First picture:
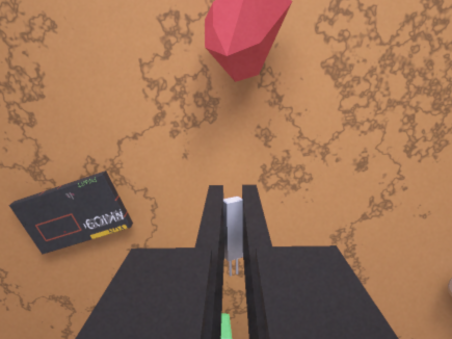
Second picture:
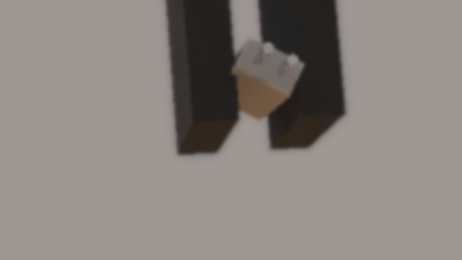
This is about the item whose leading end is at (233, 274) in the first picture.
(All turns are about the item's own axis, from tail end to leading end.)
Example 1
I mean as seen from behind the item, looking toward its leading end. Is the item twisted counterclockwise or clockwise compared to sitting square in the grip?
counterclockwise
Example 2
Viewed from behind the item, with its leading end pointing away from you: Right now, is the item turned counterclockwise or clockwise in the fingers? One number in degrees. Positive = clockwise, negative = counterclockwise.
-29
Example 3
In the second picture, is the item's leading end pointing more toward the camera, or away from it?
toward
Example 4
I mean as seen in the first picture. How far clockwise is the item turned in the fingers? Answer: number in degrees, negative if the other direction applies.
-29
